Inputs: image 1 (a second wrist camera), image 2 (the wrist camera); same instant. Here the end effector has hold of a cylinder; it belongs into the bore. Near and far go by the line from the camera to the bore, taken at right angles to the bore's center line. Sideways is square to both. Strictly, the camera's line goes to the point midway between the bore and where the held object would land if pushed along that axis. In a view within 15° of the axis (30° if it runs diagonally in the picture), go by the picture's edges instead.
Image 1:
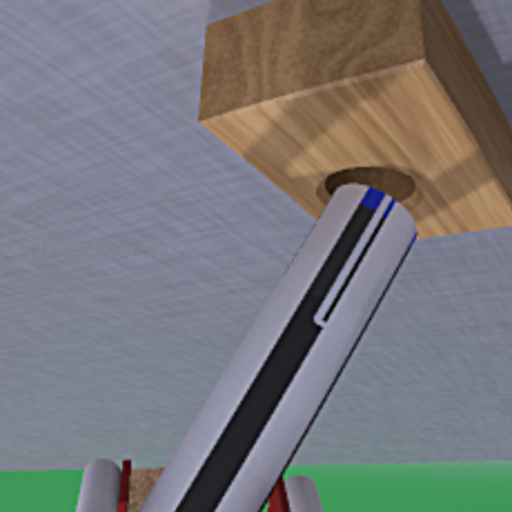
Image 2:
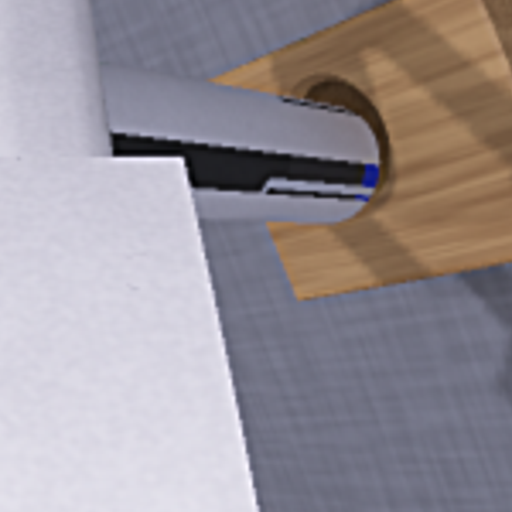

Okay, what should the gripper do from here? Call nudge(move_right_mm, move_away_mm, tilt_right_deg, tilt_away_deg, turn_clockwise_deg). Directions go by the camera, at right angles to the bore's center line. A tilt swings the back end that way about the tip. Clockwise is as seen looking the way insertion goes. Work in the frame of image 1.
nudge(-1.0, 4.7, 25, 8, 0)
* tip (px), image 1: (374, 216)
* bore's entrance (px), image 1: (370, 193)
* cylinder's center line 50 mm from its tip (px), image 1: (267, 399)
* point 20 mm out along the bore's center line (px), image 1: (370, 271)
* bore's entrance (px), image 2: (335, 139)
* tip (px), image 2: (327, 164)
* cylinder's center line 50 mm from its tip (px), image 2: (154, 144)
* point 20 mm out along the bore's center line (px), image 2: (264, 178)
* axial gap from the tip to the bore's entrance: 8 mm
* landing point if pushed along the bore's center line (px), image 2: (356, 148)
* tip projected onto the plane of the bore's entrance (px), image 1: (374, 184)

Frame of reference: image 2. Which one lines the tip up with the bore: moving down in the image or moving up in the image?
up
